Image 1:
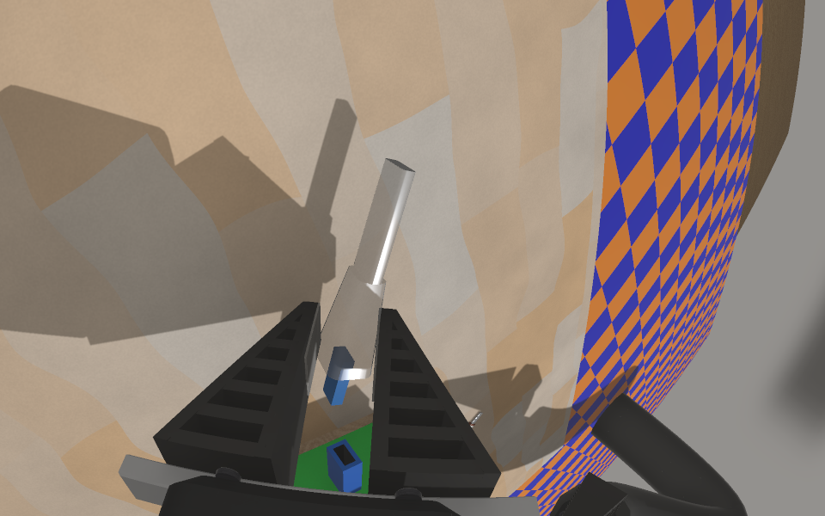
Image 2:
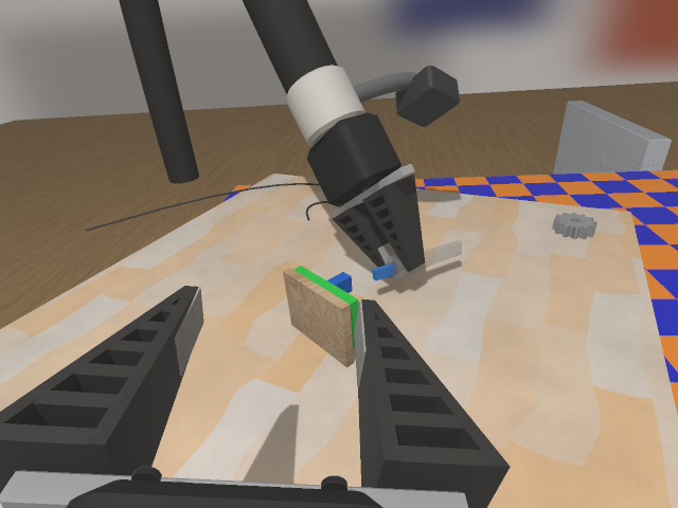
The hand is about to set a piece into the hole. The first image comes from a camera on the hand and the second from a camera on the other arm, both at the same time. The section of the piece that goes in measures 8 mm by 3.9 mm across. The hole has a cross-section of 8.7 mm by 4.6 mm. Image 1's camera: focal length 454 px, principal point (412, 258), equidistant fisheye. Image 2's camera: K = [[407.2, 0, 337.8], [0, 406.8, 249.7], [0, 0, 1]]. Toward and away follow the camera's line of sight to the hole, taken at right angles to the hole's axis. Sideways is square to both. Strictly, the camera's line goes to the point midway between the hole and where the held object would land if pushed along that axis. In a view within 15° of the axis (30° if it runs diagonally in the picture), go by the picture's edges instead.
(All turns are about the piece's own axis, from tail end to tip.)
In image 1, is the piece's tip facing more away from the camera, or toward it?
away
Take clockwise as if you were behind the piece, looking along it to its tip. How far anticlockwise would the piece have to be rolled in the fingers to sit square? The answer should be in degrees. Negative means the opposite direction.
-28
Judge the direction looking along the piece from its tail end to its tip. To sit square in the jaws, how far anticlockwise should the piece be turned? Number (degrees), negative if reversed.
-28
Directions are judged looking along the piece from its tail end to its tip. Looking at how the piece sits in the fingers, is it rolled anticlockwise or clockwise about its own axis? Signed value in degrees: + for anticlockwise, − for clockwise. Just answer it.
28
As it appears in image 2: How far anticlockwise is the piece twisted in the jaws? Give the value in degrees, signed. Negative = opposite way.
-28
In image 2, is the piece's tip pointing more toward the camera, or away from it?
toward
